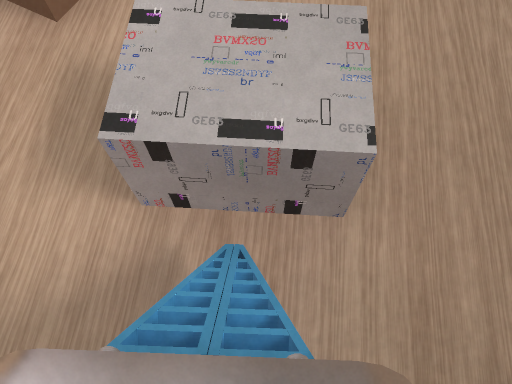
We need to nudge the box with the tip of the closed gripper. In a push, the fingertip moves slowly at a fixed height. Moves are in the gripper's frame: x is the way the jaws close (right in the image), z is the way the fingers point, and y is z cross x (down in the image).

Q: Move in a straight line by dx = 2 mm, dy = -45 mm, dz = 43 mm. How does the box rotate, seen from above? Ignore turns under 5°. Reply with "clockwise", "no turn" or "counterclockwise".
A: no turn

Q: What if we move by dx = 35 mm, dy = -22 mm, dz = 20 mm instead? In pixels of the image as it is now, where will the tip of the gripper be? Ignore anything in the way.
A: (325, 187)

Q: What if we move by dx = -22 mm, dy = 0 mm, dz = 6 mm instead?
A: (177, 249)

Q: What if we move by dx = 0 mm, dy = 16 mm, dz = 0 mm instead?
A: (233, 296)

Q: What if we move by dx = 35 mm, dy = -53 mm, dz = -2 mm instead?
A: (345, 114)

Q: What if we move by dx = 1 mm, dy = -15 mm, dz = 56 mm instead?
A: (246, 175)

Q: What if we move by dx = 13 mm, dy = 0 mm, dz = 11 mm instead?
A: (270, 246)
